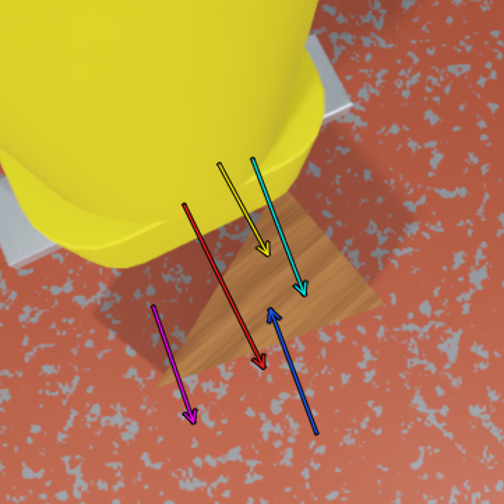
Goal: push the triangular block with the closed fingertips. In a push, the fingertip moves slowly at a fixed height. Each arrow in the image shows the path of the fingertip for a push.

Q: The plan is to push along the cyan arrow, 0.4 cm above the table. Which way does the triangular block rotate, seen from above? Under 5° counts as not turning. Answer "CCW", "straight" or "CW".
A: CW
